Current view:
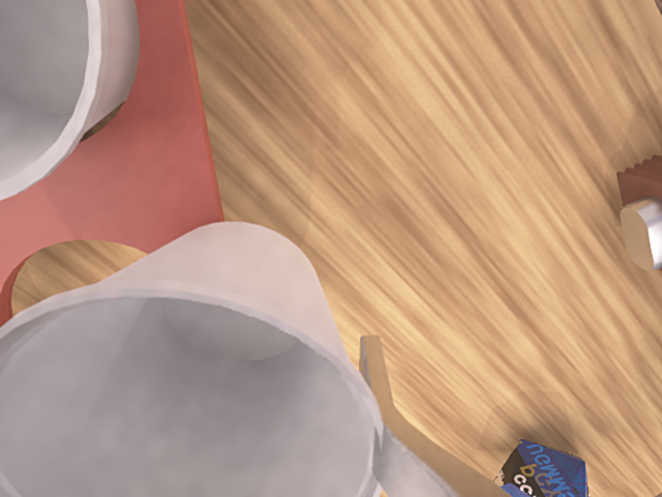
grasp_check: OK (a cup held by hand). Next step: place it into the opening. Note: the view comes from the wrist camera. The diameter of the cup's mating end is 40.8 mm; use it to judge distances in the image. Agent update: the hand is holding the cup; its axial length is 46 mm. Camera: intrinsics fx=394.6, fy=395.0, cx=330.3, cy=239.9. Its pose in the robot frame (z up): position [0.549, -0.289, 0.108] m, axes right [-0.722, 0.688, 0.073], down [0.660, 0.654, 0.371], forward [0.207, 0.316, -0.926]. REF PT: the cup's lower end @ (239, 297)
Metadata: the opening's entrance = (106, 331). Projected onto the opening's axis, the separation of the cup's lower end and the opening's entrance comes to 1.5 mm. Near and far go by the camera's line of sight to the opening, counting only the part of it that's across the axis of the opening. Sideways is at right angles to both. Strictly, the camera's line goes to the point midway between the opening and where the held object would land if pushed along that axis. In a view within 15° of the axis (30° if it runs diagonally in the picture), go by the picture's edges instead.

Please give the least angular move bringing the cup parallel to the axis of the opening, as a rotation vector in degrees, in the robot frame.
[0, -4, 0]
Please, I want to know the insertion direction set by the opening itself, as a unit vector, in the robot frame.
[0.00, 0.00, -1.00]
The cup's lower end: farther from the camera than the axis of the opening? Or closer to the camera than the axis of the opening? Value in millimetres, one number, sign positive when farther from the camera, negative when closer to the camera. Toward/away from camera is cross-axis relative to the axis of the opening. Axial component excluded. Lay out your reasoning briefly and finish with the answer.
Leading end at (239, 297), opening at (106, 331)
Gap along the axis ≈ 1.5 mm
Pushed straight in, it lands at (240, 294)
Its miss has a component of 88.3 px closer to the camera
Scale that way ≈ 3.37 px/mm
Offset = 88.3 / 3.37 = 26.2 mm
Answer: -26.2
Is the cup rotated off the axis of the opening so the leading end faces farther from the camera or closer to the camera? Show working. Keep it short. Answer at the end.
If it were straight, the cup would be seen about 31° from end-on
It's seen about 34° from end-on
Its rear end leans 34 - 31 = 3° farther from the camera, so its leading end points closer to the camera
Answer: closer
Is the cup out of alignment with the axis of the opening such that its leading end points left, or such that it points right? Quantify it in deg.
right, 1°
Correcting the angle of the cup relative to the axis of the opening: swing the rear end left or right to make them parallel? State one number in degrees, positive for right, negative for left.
+1
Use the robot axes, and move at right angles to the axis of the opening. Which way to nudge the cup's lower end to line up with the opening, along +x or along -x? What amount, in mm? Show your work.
Move right ≈ -24.5 mm, along [-0.25, 0.97, 0.00]
Move farther from the camera ≈ 26.3 mm, along [0.97, 0.25, 0.00]
x: -24.5 × -0.25 + 26.3 × 0.97 = 31.6 mm
Answer: +x, 31.6 mm
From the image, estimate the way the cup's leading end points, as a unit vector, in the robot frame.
[-0.07, 0.01, -1.00]
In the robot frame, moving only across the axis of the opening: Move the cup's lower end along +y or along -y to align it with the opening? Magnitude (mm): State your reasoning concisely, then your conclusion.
Move right ≈ -24.5 mm, along [-0.25, 0.97, 0.00]
Move farther from the camera ≈ 26.3 mm, along [0.97, 0.25, 0.00]
y: -24.5 × 0.97 + 26.3 × 0.25 = -17.2 mm
Answer: -y, 17.2 mm
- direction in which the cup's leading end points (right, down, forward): [-0.02, -0.41, 0.91]
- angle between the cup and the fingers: 0°
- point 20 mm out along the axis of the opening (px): (63, 387)
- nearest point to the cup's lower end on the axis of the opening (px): (104, 335)
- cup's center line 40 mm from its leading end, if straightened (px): (203, 426)
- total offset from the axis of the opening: 35.9 mm
